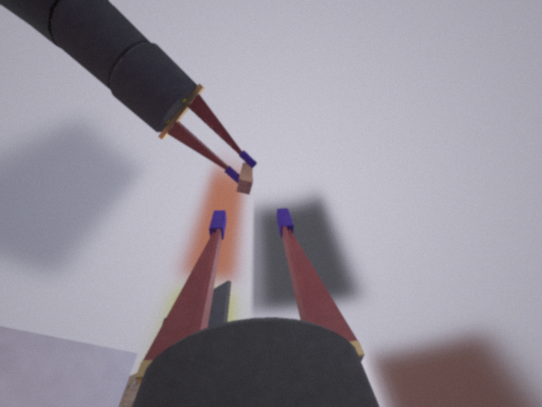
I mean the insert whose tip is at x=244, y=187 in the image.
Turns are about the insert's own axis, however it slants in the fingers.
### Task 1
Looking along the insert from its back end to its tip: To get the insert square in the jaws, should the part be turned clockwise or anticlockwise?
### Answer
Anticlockwise

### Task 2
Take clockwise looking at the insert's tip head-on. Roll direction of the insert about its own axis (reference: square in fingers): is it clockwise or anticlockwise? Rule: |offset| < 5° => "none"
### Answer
Anticlockwise

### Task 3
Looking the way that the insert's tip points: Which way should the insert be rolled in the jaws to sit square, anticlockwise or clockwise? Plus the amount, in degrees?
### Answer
Anticlockwise, 28°

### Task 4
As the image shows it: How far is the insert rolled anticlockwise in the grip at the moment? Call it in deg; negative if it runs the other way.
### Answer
28
